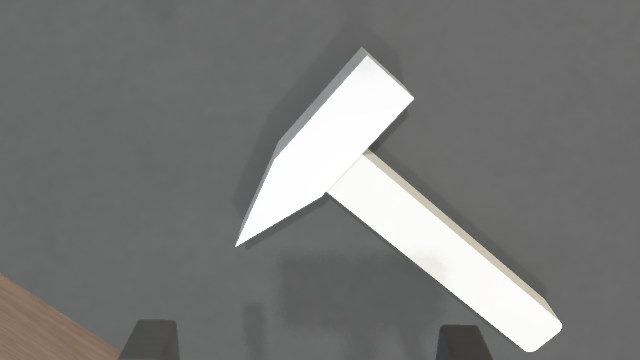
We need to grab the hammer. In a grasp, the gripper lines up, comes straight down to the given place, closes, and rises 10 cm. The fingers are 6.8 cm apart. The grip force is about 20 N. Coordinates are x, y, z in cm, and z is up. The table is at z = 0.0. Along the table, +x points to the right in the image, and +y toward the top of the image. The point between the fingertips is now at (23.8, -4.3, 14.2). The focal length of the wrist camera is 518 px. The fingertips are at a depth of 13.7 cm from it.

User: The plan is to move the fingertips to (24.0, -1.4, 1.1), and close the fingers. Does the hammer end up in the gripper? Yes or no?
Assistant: No
